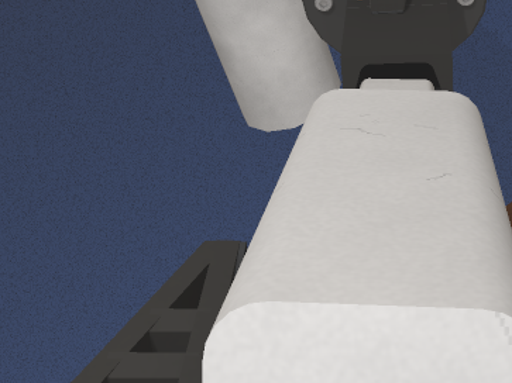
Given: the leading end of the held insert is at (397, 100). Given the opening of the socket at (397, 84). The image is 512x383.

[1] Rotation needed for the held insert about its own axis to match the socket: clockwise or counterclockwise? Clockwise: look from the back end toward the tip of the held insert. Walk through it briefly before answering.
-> Across its tip, its midline runs from (354, 99) to (440, 101)
Matched to the socket, that would run from (354, 102) to (440, 99)
So it's rolled about 3° clockwise
Answer: counterclockwise
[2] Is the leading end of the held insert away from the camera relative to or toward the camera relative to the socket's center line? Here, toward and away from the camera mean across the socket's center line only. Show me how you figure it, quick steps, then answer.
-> Tip at (397, 100), socket at (397, 84)
Gap along the axis ≈ 12.3 mm
Pushed straight in, it lands at (397, 66)
Its miss has a component of 18.5 px toward the camera
Scale that way ≈ 4.37 px/mm
Offset = 18.5 / 4.37 = 4.2 mm
Answer: toward
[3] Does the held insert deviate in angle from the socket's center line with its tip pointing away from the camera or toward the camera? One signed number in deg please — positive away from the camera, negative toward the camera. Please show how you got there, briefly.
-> Tip at (397, 100)
50 mm back along its center line: (388, 201)
If it were straight, that would be at (395, 311)
The difference has a component of 95.0 px toward the camera
At about 5.98 px/mm, that's 95.0 / 5.98 = 15.9 mm
Its back end leans asin(15.9 / 50) = 19° that way, so its tip points away from the camera
Answer: 19
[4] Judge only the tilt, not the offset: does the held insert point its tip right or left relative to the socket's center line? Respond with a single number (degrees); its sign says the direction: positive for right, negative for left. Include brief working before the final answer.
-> Tip at (397, 100)
50 mm back along its center line: (388, 201)
If it were straight, that would be at (395, 311)
The difference has a component of 7.3 px left
At about 7.78 px/mm, that's 7.3 / 7.78 = 0.9 mm
Its back end leans asin(0.9 / 50) = 1° that way, so its tip points right
Answer: 1
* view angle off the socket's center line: 32°
